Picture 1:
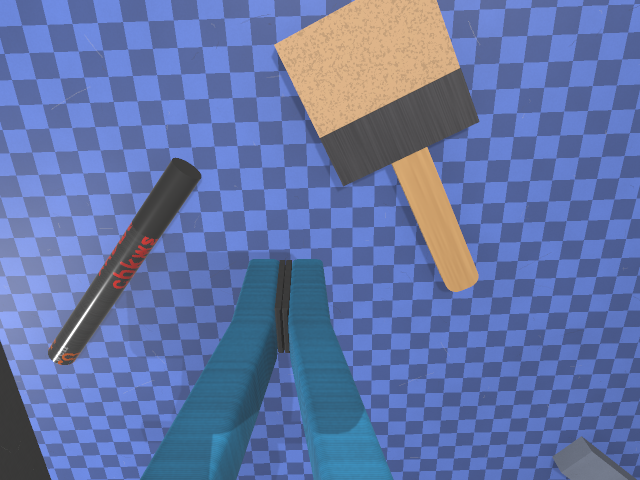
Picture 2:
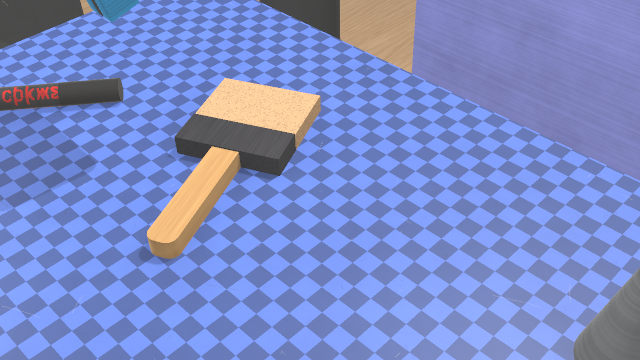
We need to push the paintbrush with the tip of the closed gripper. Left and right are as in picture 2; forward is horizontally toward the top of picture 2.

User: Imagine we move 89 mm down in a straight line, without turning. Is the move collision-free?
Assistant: Yes
